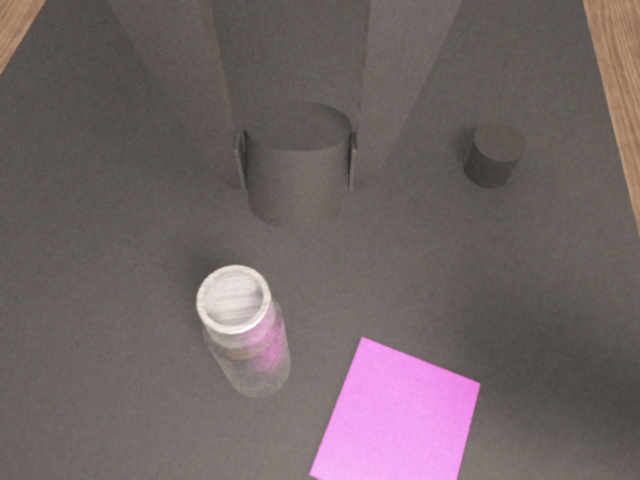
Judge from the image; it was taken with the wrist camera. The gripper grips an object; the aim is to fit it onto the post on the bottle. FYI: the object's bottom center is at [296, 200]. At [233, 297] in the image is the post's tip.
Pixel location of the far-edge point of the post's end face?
[227, 266]
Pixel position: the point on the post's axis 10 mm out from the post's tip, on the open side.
[229, 287]
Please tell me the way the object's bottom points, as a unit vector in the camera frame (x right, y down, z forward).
[-0.05, 0.76, 0.65]
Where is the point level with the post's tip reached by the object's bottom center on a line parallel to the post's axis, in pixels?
[300, 254]
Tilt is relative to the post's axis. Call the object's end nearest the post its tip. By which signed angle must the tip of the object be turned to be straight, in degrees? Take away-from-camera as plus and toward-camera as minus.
+18°
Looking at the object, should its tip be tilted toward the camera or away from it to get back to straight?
away
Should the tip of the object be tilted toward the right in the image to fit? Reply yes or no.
yes
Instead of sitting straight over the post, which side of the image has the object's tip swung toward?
Left
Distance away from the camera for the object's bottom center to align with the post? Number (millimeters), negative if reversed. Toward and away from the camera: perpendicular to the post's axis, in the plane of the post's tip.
-13.6
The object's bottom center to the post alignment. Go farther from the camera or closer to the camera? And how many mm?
13.6 mm closer
